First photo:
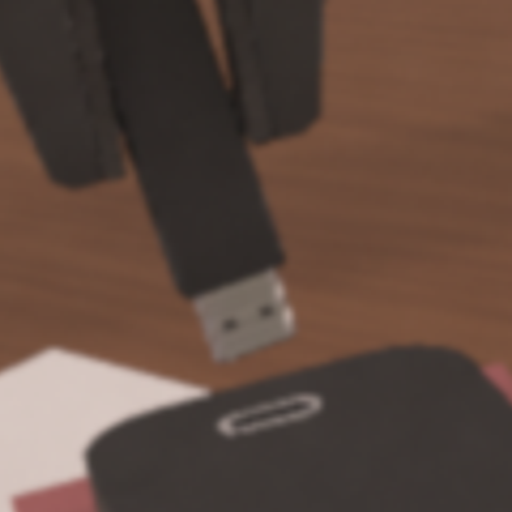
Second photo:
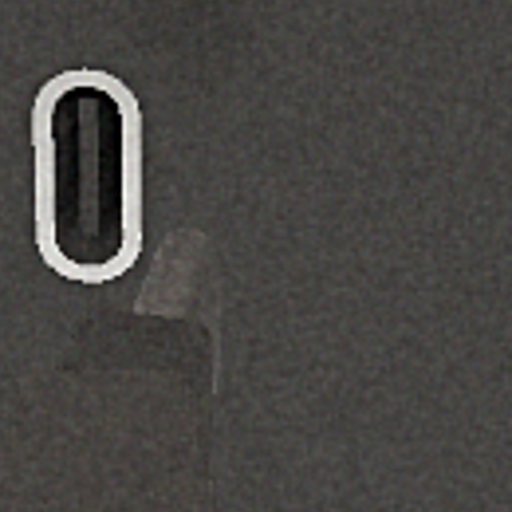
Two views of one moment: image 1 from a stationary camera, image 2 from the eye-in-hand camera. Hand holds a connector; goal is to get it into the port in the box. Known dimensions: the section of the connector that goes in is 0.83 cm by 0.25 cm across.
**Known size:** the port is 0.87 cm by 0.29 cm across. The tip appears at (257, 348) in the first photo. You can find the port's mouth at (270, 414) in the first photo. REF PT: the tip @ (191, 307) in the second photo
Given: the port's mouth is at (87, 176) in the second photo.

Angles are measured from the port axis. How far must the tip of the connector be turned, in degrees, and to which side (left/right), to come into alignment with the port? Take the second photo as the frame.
9 degrees, left
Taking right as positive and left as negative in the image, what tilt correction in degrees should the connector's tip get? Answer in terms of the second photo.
-9°
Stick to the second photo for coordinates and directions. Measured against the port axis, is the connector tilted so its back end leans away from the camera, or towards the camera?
away
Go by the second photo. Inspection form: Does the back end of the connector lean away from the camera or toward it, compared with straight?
The back end leans 7° away from the camera.
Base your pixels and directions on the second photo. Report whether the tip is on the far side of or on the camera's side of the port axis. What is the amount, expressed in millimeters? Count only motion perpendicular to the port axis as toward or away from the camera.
far side, 0.1 mm
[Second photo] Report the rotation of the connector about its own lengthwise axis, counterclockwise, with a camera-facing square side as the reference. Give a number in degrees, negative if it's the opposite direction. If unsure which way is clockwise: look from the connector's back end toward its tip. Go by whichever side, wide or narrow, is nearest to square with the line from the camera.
17
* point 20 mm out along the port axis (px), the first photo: (230, 224)
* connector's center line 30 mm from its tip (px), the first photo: (151, 46)
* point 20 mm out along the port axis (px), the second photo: (45, 435)
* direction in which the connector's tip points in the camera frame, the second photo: [0.24, -0.65, 0.72]
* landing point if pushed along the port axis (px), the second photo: (204, 195)
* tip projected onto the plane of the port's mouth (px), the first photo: (275, 434)
